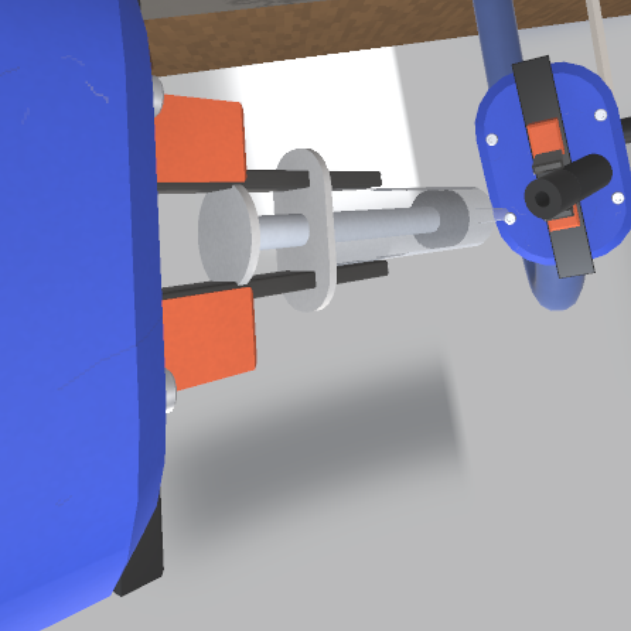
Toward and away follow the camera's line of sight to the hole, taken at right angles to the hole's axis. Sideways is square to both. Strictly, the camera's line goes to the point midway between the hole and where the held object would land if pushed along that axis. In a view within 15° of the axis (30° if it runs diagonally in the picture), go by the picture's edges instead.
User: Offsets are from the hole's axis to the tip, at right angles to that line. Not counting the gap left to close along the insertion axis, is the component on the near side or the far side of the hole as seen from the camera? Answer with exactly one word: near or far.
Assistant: near

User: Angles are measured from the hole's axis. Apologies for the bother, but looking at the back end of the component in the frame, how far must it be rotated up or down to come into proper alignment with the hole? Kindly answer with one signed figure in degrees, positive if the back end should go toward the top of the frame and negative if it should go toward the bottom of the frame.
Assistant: -13°

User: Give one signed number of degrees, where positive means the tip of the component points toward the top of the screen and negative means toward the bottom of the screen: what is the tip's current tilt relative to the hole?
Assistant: -13

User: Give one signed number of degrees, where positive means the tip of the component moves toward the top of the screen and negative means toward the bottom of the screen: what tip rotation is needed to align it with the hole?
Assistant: 13

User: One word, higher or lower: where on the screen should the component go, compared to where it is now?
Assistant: lower
